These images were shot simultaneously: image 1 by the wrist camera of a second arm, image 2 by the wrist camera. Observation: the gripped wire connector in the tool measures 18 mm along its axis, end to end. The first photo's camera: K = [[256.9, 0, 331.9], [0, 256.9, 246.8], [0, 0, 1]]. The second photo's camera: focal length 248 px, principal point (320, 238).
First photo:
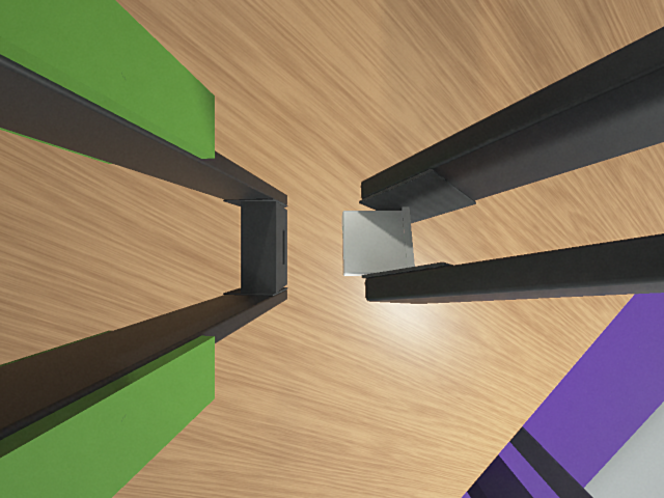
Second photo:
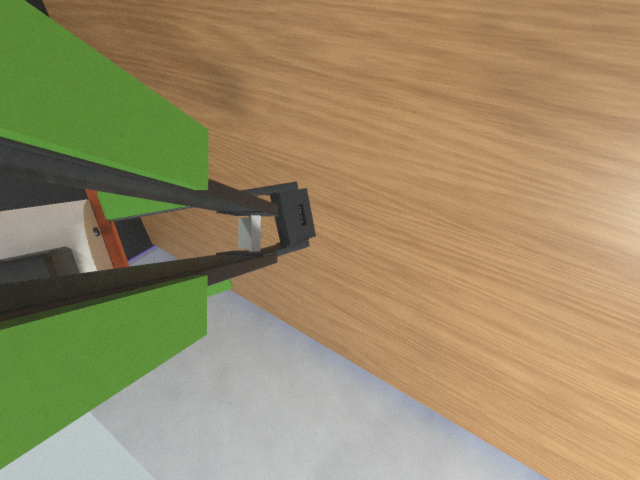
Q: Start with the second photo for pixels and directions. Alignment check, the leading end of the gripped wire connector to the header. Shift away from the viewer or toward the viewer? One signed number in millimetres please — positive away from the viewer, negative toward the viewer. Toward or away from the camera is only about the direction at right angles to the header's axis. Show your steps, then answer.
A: The second photo: leading end at (242, 233), header at (302, 214)
The first photo: leading end at (342, 243), header at (283, 247)
Let g be the gap along the axis, d the offset away from the second photo's camera, and s the offset downward in the second photo
s ≈ 10.9 mm
In the second photo it looks -34.9 mm out along the axis: 0.56 g + 0.82 d - 0.04 s = -34.9
In the first photo it looks 15.3 mm out along the axis: 0.98 g + 0.2 d - 0.04 s = 15.3
Solving: g = 28.6 mm, d = -61.6 mm
Answer: 61.6
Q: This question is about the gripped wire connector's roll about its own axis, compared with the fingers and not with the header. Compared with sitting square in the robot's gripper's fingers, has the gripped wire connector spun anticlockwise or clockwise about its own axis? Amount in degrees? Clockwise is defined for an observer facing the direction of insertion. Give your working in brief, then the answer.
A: Across its leading end, its midline runs from (241, 248) to (242, 218)
Square in the fingers, that would run from (241, 248) to (242, 218)
So it's rolled about 0°
Answer: 0 deg
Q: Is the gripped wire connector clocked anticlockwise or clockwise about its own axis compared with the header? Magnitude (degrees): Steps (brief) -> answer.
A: Across its leading end, its midline runs from (241, 248) to (242, 218)
Matched to the header, that would run from (245, 247) to (238, 218)
So it's rolled about 15° clockwise
Answer: Clockwise, 15 deg
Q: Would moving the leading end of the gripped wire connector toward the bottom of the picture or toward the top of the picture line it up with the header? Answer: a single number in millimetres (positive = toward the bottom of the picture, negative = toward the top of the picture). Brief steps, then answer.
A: Leading end at (242, 233), header at (302, 214)
Gap along the axis ≈ 28.2 mm
Pushed straight in, it lands at (225, 232)
Its miss has a component of 15.0 px toward the bottom of the picture
Scale that way ≈ 1.37 px/mm
Offset = 15.0 / 1.37 = 10.9 mm
Answer: -10.9
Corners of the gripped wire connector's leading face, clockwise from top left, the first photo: (342, 210), (344, 273), (342, 276), (341, 216)
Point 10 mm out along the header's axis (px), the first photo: (303, 247)
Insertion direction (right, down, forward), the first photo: [-1.00, 0.00, 0.01]
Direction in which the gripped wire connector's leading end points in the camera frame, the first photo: [-1.00, 0.00, -0.02]
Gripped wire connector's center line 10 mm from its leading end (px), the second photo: (249, 233)
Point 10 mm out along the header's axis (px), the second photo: (309, 214)
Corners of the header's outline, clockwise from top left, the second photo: (297, 204), (302, 203), (307, 224), (301, 226)
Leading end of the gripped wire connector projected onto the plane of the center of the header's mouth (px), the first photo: (236, 243)
